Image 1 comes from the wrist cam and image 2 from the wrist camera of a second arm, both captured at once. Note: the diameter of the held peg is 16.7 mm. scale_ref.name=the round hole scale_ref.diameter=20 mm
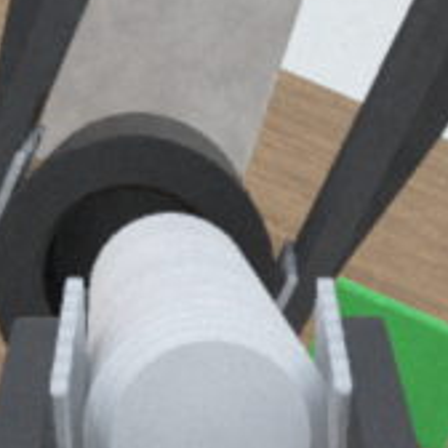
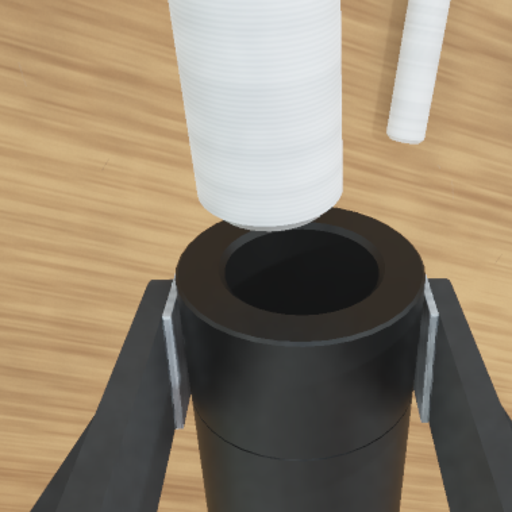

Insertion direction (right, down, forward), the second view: [-0.06, 0.78, 0.62]
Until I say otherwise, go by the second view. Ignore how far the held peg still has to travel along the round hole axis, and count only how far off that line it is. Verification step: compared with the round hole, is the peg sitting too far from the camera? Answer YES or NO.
NO
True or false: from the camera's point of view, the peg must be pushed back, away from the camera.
True
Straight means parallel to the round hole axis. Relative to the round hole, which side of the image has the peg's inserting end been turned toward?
Right
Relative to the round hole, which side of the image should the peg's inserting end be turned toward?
Left
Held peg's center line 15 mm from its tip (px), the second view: x=262, y=76
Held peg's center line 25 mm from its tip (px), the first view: x=183, y=336
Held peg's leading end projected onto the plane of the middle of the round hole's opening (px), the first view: x=170, y=276
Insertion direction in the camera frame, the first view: [-0.12, -0.25, 0.96]
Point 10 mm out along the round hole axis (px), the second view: x=301, y=196
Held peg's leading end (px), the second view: x=271, y=201
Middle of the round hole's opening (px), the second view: x=302, y=264
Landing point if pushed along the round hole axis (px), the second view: x=274, y=274
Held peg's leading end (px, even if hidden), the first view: x=170, y=291
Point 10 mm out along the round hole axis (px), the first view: x=131, y=295
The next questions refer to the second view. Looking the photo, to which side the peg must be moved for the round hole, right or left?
Right
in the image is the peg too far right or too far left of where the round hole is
too far left
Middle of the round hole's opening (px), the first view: x=133, y=280
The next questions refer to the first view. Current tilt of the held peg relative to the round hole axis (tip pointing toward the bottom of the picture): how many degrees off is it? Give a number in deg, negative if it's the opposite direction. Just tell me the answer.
0
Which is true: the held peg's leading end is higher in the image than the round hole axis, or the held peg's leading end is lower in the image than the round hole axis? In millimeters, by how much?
0.4 mm higher
